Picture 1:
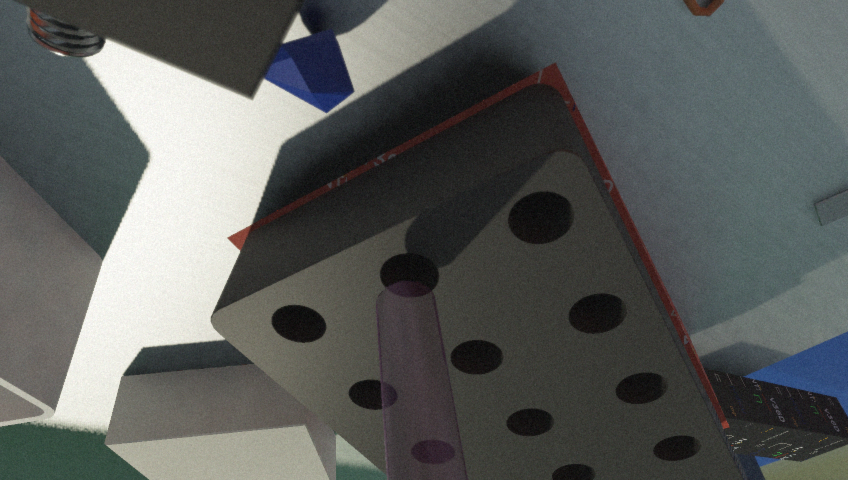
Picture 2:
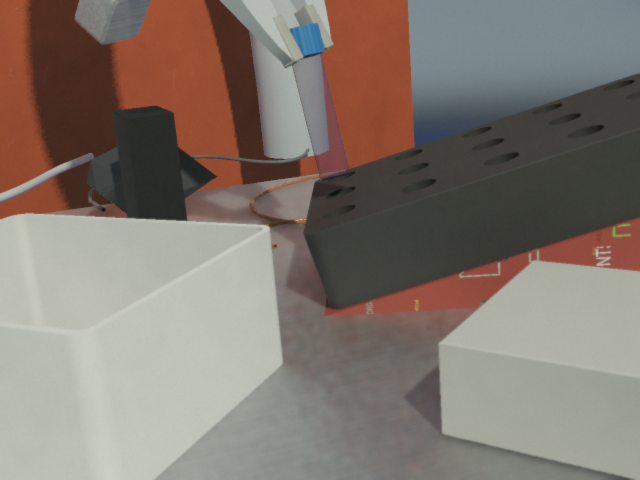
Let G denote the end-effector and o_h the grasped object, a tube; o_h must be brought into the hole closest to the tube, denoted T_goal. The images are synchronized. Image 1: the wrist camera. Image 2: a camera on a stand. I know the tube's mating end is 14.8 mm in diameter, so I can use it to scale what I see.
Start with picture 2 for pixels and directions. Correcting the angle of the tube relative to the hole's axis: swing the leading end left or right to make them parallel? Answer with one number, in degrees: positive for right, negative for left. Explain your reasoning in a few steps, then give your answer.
Leading end at (335, 176)
50 mm back along its center line: (310, 73)
If it were straight, that would be at (300, 76)
The difference has a component of 10.1 px right
At about 2.14 px/mm, that's 10.1 / 2.14 = 4.7 mm
Its tail end leans asin(4.7 / 50) = 5° that way, so its leading end points left
So: 5
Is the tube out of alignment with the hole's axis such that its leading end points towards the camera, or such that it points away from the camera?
Towards
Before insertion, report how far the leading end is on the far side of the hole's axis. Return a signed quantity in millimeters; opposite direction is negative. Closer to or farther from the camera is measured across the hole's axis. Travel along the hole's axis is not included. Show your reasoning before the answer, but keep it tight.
Picture 2: leading end at (335, 176), hole at (340, 192)
Picture 1: leading end at (405, 300), hole at (409, 276)
Let g be the gap along the axis, d the offset away from picture 2's camera, and s the offset to the right in picture 2
s ≈ 0.2 mm
In picture 2 it looks 7.9 mm out along the axis: 0.98 g + 0.21 d = 7.9
In picture 1 it looks -0.5 mm across the axis (right is positive): 0.76 d + 0.65 s = -0.5
Solving: g = 8.2 mm, d = -0.8 mm
So: -0.8
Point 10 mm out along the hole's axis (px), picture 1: (407, 303)
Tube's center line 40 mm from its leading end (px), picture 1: (423, 446)
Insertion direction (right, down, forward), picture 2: [0.33, 0.91, 0.25]
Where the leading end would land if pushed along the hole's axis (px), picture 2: (340, 192)
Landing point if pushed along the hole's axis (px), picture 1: (407, 277)
